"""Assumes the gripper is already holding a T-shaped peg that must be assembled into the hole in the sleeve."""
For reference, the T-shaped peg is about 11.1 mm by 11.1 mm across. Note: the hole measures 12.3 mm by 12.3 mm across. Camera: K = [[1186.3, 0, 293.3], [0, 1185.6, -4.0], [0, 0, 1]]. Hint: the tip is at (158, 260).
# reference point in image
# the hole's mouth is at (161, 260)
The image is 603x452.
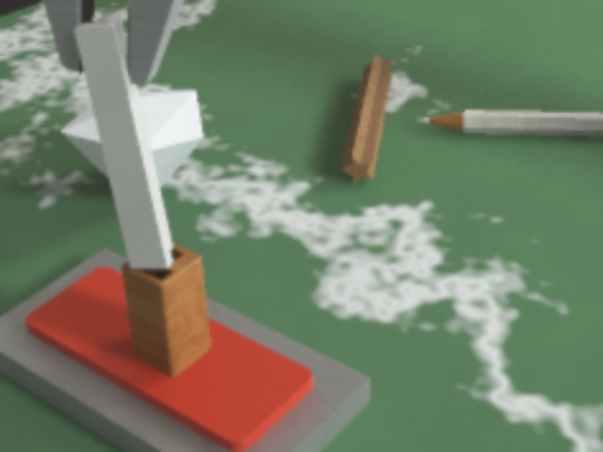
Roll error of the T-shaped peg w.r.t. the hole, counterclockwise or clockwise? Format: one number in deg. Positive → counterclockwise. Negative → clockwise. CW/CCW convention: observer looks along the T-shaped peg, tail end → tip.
22
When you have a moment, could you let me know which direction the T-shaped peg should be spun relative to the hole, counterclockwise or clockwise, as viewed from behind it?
Clockwise
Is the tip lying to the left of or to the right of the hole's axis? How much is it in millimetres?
0.8 mm left
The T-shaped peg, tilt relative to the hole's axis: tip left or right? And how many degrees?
5 deg right
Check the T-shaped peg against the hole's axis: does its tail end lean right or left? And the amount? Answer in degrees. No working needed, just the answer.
5 deg left
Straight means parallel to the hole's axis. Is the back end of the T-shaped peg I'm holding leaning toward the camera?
No.
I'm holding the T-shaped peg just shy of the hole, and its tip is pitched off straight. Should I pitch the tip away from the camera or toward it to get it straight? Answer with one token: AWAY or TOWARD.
AWAY
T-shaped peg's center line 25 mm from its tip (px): (139, 177)
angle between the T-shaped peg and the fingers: 17 deg
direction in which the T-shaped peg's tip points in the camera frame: [0.17, 0.95, 0.27]
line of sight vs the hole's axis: 55 deg
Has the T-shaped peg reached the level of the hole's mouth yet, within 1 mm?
yes
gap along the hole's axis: 0.8 mm
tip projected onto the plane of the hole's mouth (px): (158, 262)
